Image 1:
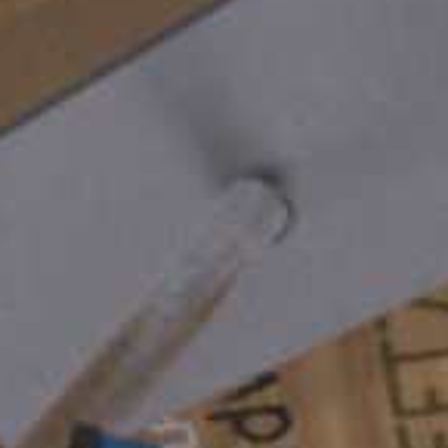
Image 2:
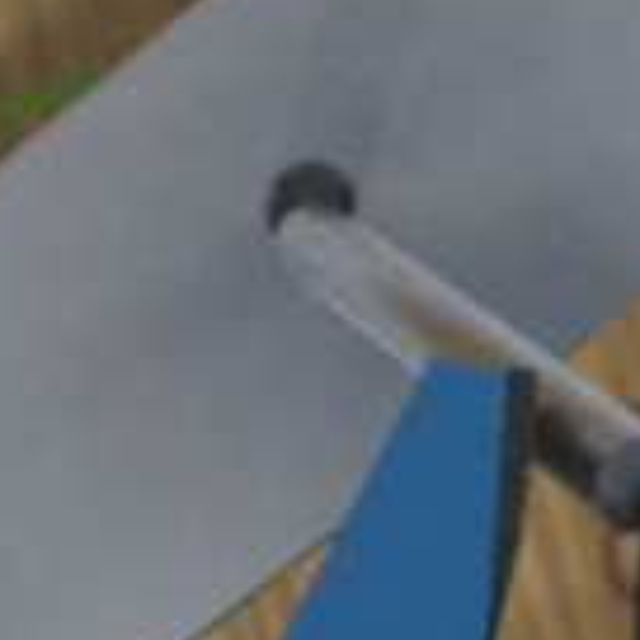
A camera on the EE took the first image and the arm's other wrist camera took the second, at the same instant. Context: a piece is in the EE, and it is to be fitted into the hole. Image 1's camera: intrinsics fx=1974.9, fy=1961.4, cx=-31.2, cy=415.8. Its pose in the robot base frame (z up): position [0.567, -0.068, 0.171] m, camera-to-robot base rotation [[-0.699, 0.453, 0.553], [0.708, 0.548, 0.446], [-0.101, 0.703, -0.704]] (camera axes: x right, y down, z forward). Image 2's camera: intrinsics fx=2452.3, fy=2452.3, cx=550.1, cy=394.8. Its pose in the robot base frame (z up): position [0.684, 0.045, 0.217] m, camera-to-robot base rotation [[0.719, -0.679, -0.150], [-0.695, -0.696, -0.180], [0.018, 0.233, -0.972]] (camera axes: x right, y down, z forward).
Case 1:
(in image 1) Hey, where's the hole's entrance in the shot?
(256, 218)

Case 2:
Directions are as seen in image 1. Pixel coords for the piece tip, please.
(256, 208)

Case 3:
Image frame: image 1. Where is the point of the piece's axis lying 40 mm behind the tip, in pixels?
(77, 427)

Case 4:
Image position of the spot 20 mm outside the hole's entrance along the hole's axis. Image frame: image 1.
(257, 350)

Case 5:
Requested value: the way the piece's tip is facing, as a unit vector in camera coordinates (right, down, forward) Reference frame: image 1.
[0.49, -0.55, 0.67]

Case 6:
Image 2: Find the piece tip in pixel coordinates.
(313, 240)

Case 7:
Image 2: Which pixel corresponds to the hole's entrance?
(311, 207)

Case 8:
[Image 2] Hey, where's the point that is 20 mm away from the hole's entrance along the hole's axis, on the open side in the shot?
(291, 248)

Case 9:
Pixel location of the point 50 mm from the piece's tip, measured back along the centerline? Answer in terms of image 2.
(561, 424)

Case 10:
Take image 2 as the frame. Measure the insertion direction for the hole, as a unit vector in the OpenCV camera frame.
[-0.02, -0.23, 0.97]

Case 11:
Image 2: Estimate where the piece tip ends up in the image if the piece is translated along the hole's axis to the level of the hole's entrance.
(315, 237)

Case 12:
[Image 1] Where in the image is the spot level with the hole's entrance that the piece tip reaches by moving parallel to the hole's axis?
(256, 198)

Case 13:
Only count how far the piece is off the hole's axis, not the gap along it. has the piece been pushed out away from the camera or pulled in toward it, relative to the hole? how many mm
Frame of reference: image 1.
pulled in toward the camera, 3 mm

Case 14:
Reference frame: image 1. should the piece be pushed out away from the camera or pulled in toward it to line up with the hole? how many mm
pushed out away from the camera, 3 mm

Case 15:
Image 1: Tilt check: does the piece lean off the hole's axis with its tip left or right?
Right

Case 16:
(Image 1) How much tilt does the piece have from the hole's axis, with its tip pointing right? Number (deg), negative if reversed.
+23

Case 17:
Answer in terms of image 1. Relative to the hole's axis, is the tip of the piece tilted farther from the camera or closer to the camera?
Farther

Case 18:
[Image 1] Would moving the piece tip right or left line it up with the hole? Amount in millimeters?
0 mm

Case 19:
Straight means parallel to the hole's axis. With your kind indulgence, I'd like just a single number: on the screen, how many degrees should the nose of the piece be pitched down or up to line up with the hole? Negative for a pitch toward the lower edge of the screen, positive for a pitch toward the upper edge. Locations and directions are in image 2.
-5°

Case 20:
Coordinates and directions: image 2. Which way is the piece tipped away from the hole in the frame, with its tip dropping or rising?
rising
